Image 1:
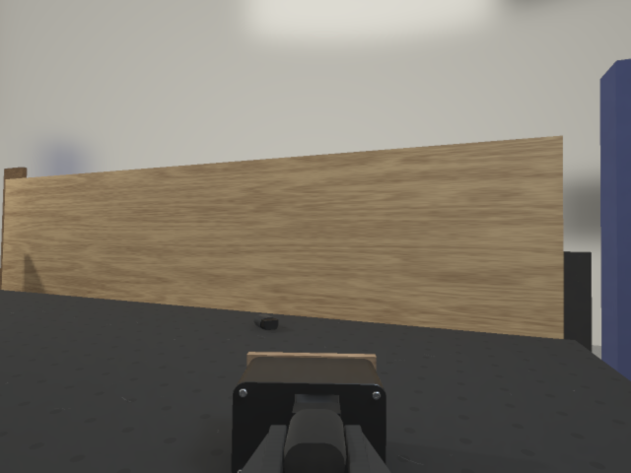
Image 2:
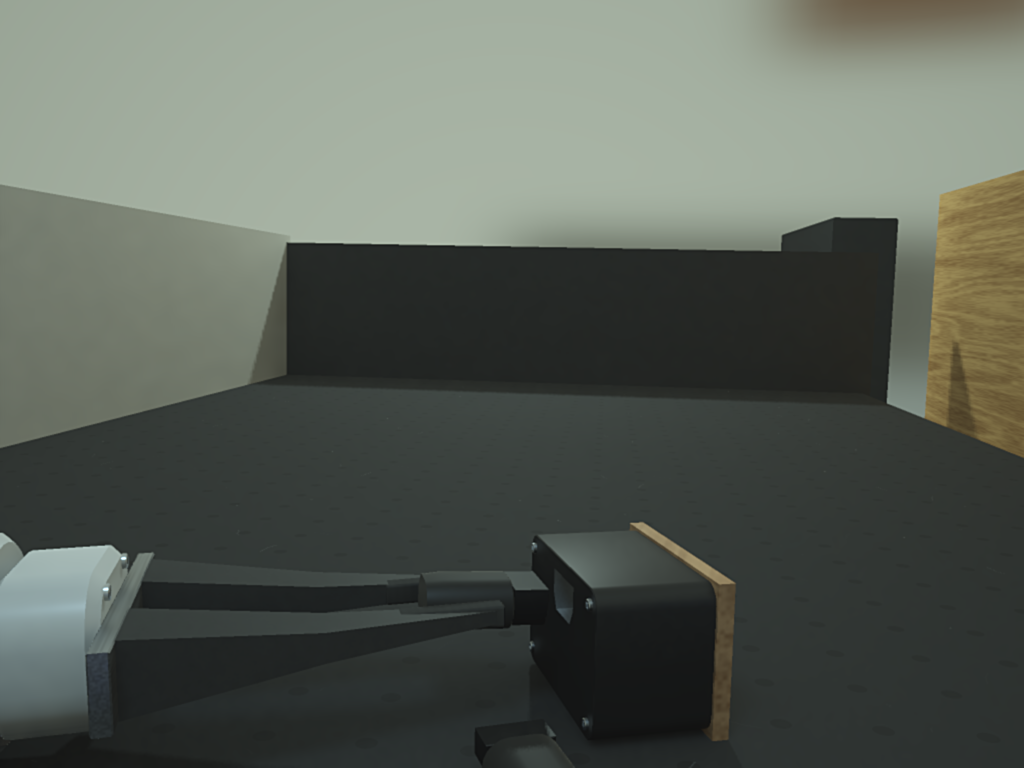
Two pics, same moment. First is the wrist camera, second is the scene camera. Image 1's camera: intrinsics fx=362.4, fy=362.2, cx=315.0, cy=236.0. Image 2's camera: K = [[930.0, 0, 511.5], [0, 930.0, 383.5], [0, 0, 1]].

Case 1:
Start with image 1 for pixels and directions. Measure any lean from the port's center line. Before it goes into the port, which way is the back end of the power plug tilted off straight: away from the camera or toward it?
The back end is tilted 2° toward the camera.
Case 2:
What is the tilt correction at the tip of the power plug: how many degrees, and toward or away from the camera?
2° toward the camera
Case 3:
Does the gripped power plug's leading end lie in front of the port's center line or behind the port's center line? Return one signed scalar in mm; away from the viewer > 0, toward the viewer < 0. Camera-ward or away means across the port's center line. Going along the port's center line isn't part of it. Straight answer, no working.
0.1
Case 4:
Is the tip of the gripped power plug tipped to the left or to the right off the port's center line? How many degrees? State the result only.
1° right
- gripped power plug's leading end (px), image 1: (317, 416)
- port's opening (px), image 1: (316, 408)
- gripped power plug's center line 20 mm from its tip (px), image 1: (315, 436)
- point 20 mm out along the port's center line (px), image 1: (316, 428)
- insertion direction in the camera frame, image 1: [0.01, 0.03, 1.00]
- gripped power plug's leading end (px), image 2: (539, 598)
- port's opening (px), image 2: (563, 597)
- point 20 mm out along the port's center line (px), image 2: (508, 600)
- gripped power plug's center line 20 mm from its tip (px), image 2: (484, 599)
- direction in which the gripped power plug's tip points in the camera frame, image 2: [0.97, 0.04, 0.23]
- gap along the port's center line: 8.5 mm
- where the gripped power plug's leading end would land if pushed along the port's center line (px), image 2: (563, 597)
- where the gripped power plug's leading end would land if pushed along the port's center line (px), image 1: (317, 408)
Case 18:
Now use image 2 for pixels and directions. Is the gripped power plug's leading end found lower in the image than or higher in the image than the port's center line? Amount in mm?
0.1 mm lower
